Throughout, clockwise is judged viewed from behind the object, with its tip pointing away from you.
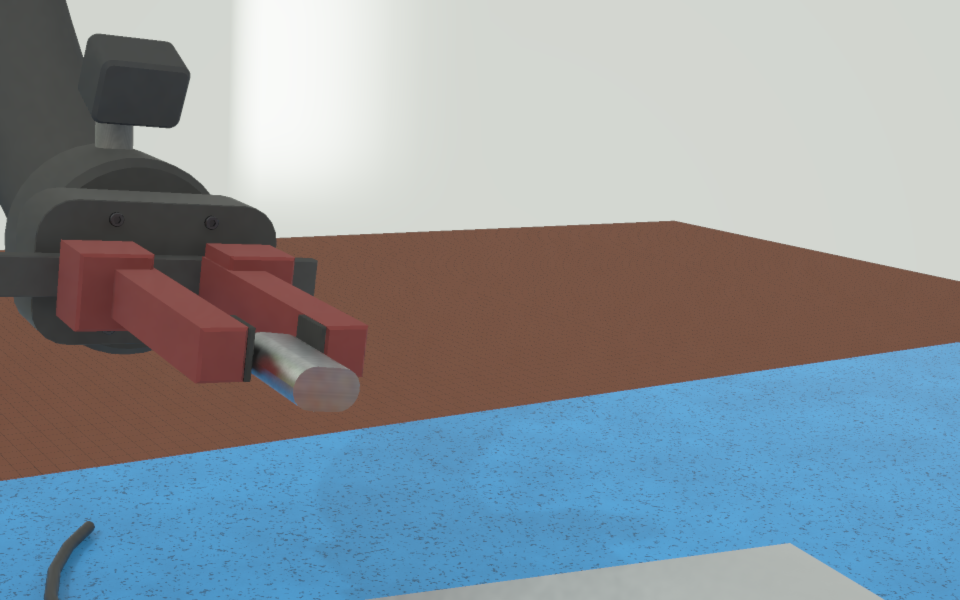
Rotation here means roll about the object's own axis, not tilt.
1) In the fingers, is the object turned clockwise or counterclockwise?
Counterclockwise

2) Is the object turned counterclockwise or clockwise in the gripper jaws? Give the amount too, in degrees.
5 degrees counterclockwise

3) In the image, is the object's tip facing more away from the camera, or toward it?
Toward
